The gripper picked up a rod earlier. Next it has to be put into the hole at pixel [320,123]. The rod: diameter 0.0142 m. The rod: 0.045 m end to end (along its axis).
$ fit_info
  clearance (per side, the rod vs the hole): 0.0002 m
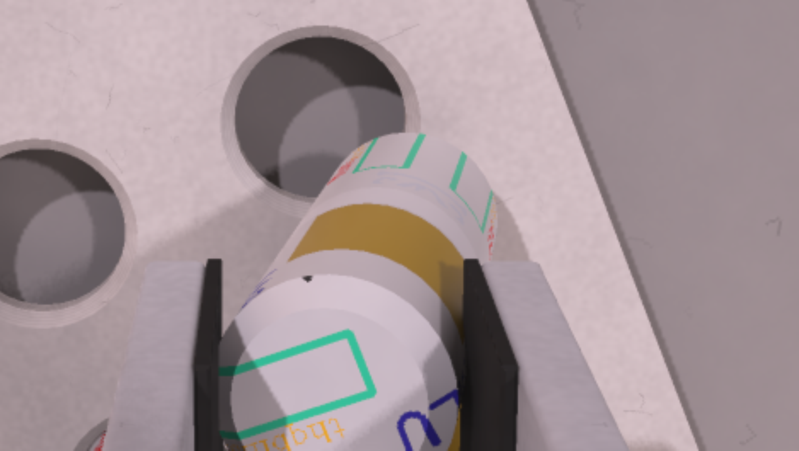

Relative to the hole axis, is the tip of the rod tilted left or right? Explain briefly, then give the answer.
Tip at [411, 214]
30 mm back along its center line: [363, 324]
If it were straight, that would be at [448, 349]
The difference has a component of 78.5 px left
At about 15.54 px/mm, that's 78.5 / 15.54 = 5.1 mm
Its rear end leans asin(5.1 / 30) = 10° that way, so its tip points right
Final answer: Right

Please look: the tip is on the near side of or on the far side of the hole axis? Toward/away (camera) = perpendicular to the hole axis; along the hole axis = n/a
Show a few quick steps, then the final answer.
Tip at [411, 214], hole at [320, 123]
Gap along the axis ≈ 4.8 mm
Pushed straight in, it lands at [406, 197]
Its miss has a component of 89.1 px to the far side
Scale that way ≈ 11.46 px/mm
Offset = 89.1 / 11.46 = 7.8 mm
Final answer: Far side

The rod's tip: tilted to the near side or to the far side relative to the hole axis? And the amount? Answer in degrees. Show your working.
Tip at [411, 214]
30 mm back along its center line: [363, 324]
If it were straight, that would be at [448, 349]
The difference has a component of 36.8 px to the near side
At about 14.7 px/mm, that's 36.8 / 14.7 = 2.5 mm
Its rear end leans asin(2.5 / 30) = 5° that way, so its tip points to the far side
Final answer: 5° to the far side
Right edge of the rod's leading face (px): [478, 203]
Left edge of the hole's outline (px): [235, 140]
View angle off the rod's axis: 15°
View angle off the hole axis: 14°
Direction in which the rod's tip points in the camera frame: [0.18, -0.14, 0.97]
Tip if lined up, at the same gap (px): [322, 137]
